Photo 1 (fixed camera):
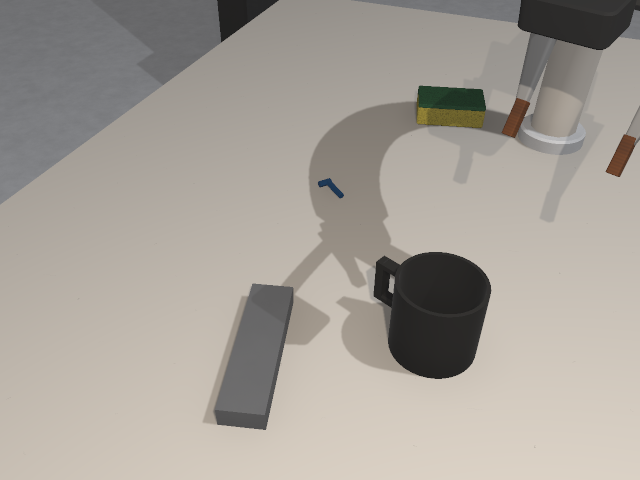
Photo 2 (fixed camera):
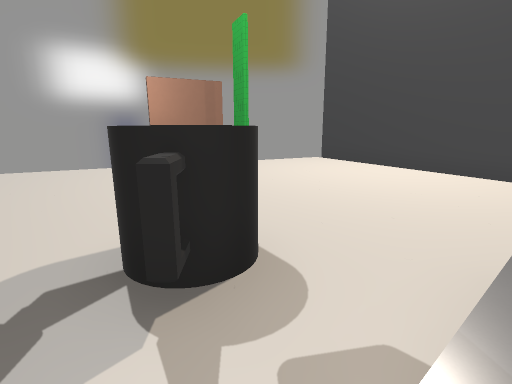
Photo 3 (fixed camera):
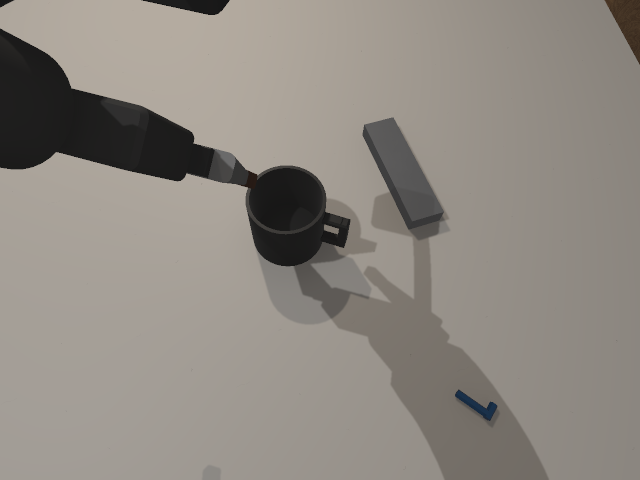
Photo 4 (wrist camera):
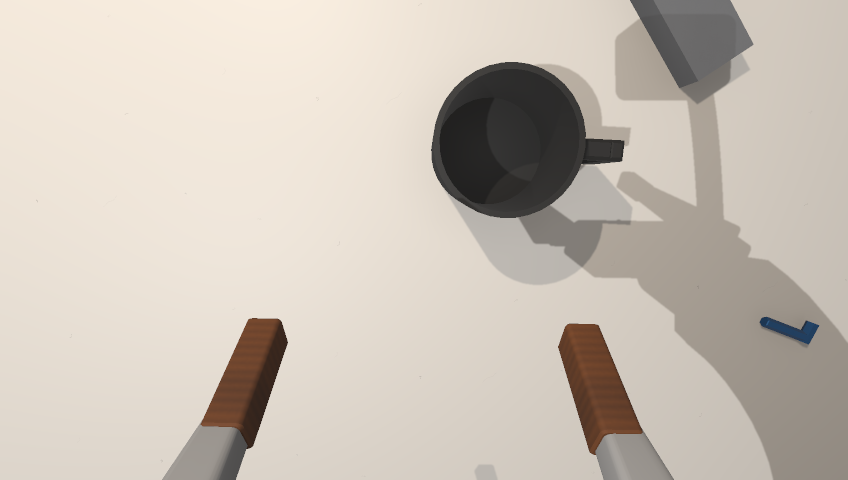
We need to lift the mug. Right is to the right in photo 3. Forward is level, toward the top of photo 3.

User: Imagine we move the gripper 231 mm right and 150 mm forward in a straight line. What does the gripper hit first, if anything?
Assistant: Nothing
